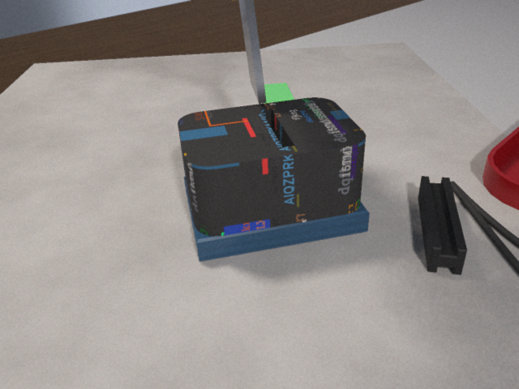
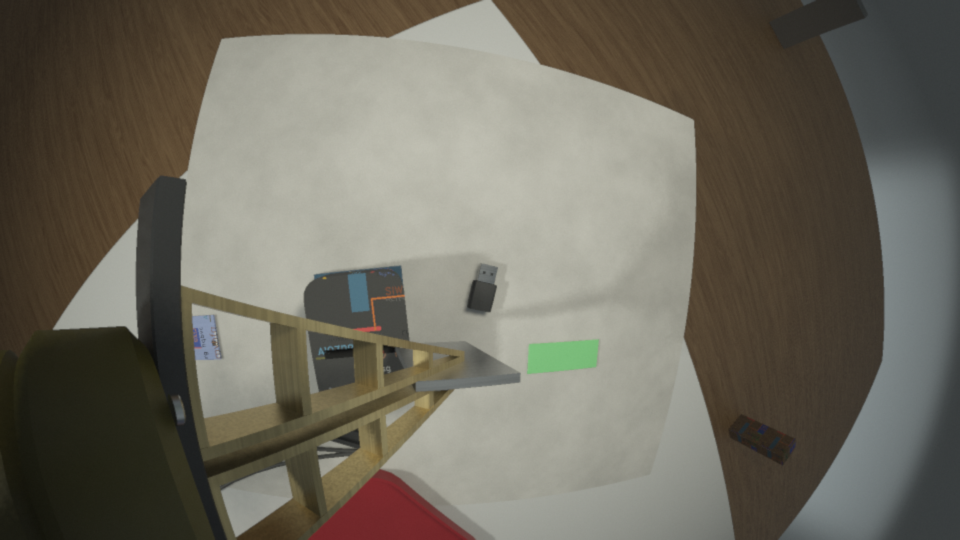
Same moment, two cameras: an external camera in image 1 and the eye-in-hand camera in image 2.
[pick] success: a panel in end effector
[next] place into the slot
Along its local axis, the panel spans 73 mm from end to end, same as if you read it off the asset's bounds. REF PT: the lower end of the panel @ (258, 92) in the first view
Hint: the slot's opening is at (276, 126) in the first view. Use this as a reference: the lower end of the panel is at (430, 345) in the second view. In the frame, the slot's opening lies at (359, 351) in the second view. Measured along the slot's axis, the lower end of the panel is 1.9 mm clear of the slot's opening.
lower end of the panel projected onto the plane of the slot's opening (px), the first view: (258, 95)
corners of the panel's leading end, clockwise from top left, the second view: (395, 343), (465, 340), (465, 347), (395, 350)
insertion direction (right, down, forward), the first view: [0.04, 0.84, 0.54]
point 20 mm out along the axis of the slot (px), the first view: (275, 82)
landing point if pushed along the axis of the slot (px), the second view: (430, 344)

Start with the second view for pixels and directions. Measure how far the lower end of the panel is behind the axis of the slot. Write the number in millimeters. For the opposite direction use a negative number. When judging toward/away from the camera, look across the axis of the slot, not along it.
-2.6

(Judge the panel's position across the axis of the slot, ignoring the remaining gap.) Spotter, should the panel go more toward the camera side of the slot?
No
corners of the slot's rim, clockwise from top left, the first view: (260, 110), (271, 108), (295, 145), (282, 147)

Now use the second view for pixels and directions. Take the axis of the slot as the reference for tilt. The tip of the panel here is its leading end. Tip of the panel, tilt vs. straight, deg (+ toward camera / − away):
-4°

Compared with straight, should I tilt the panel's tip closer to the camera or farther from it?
Closer to the camera.
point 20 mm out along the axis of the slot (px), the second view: (356, 362)

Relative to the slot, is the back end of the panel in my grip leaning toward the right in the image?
Yes

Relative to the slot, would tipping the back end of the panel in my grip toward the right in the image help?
No

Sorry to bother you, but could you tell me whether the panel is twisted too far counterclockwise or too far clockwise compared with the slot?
Clockwise

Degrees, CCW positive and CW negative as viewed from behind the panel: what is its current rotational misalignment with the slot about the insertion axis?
-6°
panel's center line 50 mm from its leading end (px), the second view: (453, 367)
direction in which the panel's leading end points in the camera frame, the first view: [0.13, 0.87, 0.47]
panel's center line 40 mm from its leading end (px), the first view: (246, 8)

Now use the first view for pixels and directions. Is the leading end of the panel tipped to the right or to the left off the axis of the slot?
right

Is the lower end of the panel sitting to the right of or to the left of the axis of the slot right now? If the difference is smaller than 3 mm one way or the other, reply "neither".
left

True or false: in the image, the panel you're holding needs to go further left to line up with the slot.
False
